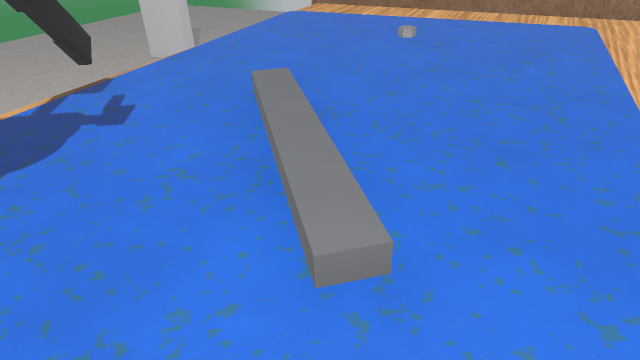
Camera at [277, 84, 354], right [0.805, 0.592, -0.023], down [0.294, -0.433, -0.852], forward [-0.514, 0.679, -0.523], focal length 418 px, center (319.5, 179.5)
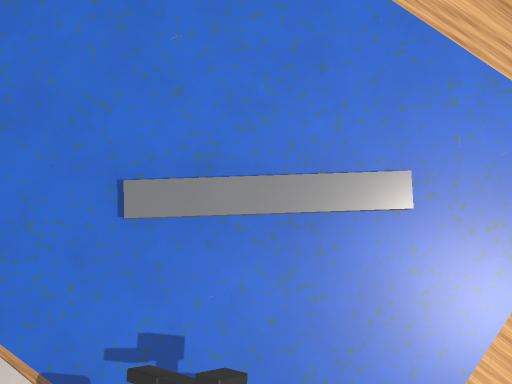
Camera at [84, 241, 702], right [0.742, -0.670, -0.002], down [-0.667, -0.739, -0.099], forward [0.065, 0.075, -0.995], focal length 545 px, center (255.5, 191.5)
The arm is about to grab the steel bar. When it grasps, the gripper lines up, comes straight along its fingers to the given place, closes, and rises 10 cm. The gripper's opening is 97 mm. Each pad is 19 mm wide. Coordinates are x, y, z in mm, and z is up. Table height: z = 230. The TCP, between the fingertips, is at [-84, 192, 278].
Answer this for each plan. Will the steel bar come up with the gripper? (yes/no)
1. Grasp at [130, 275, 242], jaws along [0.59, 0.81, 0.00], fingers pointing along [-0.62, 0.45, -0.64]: yes
